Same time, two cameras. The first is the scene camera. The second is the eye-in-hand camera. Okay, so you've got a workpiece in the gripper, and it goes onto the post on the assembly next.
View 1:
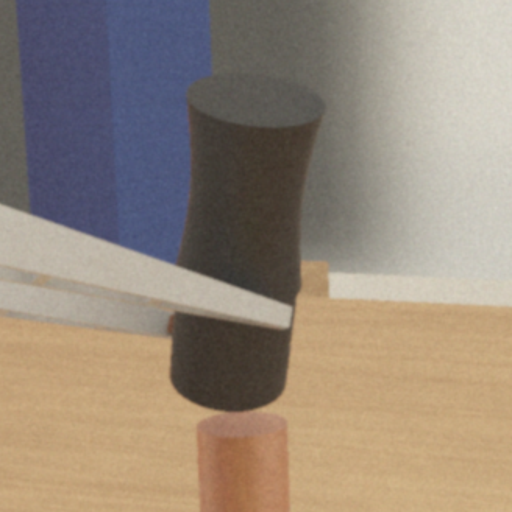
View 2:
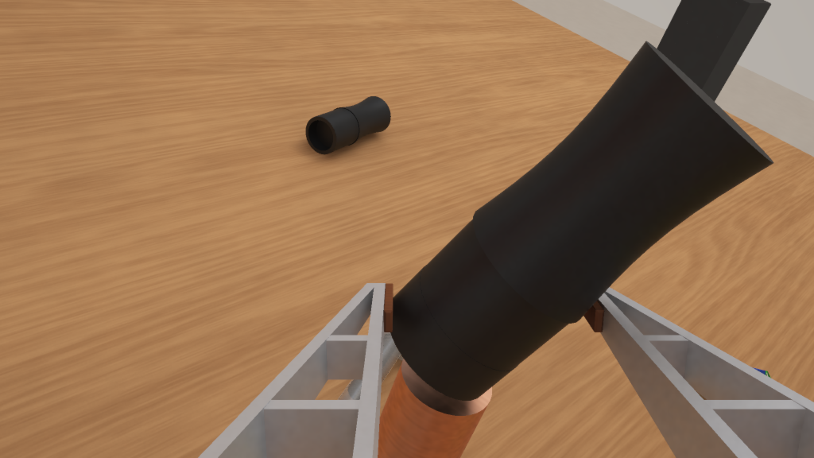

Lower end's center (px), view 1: (228, 378)
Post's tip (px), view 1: (241, 423)
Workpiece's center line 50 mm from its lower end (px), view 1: (247, 188)
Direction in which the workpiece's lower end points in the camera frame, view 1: [-0.13, 0.85, 0.50]
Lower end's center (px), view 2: (437, 344)
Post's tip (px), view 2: (447, 377)
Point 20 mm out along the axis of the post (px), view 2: (477, 312)
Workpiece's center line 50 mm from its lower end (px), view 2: (615, 185)
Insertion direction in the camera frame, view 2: [-0.28, 0.80, 0.54]
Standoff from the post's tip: 10.0 mm
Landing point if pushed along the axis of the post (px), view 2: (424, 376)
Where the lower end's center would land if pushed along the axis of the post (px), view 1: (229, 418)
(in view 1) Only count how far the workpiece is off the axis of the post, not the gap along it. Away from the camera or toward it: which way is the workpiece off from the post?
away
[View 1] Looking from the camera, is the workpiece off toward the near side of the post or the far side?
Far side
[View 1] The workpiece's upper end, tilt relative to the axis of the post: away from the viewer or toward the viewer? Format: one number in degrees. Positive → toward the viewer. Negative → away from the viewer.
21
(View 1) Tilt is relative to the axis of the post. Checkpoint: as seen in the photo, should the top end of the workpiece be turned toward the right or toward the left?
left
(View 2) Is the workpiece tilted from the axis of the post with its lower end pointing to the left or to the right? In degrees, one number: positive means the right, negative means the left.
-21
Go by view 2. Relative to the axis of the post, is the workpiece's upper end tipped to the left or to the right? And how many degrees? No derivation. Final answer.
Right, 21°
